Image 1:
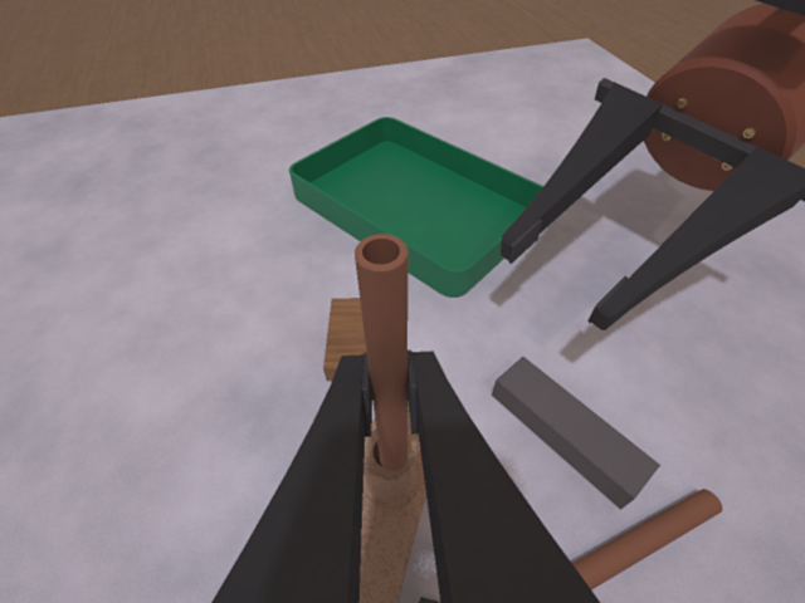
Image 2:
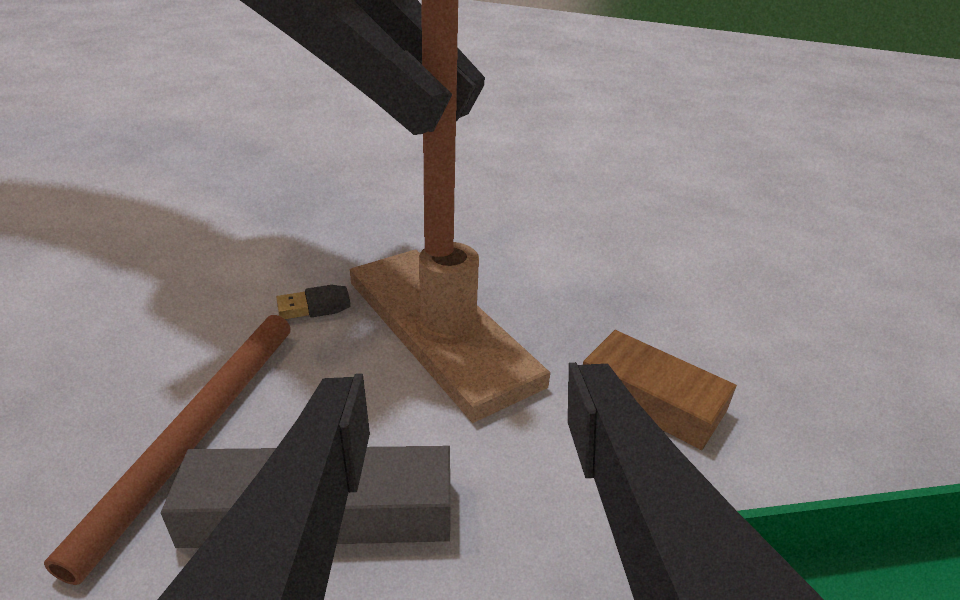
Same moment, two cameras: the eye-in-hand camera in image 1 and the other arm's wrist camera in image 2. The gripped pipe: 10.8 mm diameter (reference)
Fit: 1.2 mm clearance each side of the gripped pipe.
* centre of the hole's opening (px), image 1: (389, 451)
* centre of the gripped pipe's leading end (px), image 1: (393, 457)
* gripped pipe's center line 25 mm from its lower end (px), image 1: (392, 430)
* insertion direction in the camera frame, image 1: [0.00, 0.64, 0.76]
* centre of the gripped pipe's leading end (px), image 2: (438, 249)
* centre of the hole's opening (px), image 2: (449, 256)
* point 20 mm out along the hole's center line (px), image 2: (449, 207)
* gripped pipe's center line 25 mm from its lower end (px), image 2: (439, 186)
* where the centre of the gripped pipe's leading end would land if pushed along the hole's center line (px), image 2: (438, 254)
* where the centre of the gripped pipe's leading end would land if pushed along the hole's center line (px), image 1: (393, 459)
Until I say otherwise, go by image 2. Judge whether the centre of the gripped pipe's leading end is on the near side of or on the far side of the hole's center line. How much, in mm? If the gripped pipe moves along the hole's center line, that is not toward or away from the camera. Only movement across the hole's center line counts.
0.8 mm to the far side
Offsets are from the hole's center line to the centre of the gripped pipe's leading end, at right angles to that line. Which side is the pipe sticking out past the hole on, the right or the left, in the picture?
left
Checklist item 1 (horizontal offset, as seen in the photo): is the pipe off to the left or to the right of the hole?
Left
